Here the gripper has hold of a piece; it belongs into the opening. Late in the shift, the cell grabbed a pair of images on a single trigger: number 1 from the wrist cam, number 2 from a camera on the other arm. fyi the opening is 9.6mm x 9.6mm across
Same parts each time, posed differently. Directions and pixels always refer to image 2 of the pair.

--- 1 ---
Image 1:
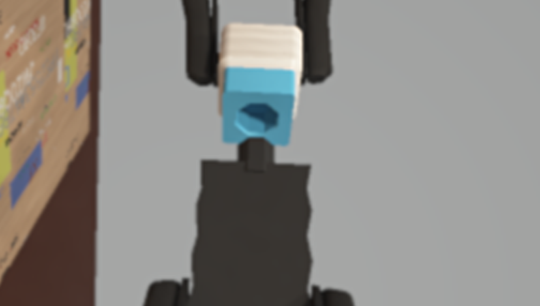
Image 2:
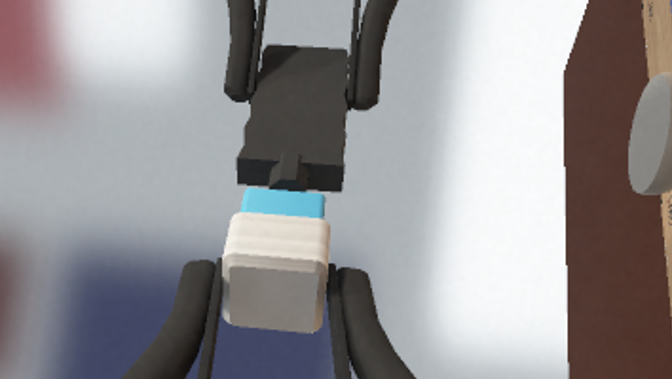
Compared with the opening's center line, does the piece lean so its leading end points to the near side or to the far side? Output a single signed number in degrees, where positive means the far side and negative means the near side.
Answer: 0
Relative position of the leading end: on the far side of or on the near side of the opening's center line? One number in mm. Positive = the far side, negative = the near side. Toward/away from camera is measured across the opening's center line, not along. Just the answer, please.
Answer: 0.0
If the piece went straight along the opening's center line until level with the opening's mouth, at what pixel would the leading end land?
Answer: (283, 222)
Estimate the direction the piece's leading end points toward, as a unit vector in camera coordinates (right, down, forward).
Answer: [-0.13, 0.68, -0.72]

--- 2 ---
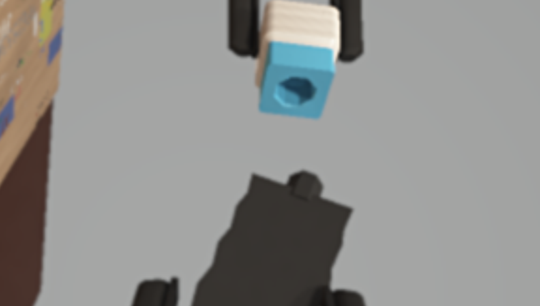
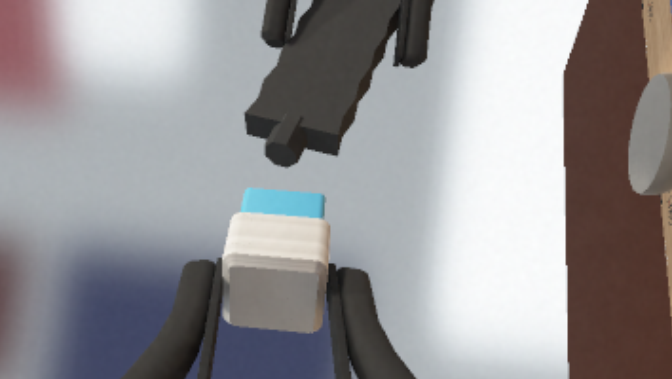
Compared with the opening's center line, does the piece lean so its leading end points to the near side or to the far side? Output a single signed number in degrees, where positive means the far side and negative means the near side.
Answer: 15
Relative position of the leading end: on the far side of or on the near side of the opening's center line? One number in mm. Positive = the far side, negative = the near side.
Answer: 2.4
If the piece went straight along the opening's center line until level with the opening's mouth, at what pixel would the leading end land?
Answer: (268, 228)
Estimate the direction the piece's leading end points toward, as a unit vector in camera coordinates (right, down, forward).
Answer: [-0.39, 0.78, -0.49]

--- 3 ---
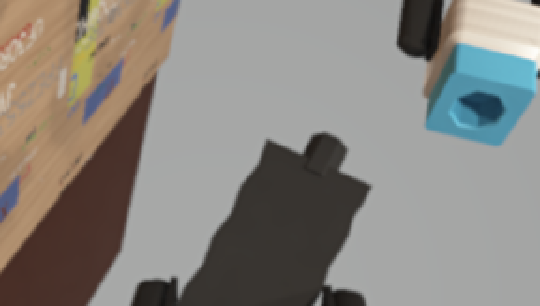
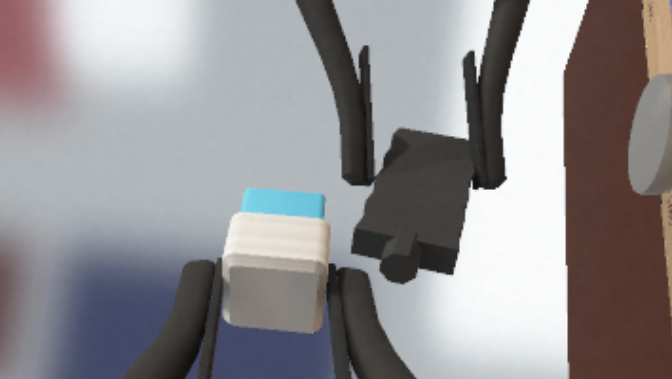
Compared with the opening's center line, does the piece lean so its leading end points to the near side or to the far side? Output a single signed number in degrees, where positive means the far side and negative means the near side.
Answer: -7
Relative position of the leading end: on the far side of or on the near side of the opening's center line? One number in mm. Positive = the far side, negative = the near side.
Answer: 17.3
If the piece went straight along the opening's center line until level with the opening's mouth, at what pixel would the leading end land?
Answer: (398, 283)
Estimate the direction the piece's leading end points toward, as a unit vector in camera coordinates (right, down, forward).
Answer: [-0.34, 0.57, -0.75]

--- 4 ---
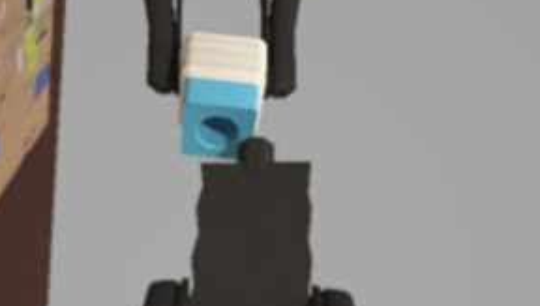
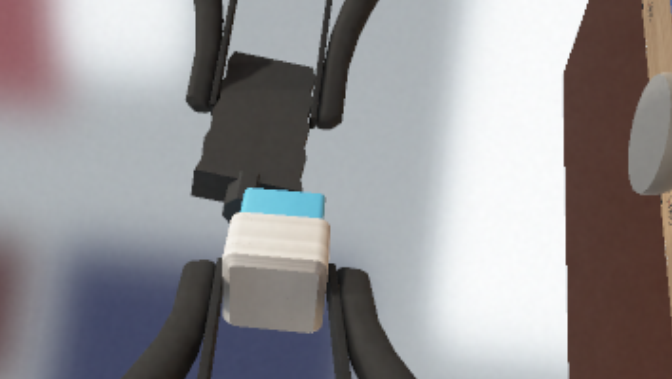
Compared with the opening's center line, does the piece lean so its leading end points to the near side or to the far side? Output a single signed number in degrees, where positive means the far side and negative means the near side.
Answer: 0
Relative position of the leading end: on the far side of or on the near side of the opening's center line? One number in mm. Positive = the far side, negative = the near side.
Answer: 2.2
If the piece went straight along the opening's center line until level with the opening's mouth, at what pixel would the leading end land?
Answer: (240, 222)
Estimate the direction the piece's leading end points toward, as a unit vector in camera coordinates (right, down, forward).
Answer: [-0.13, 0.68, -0.72]
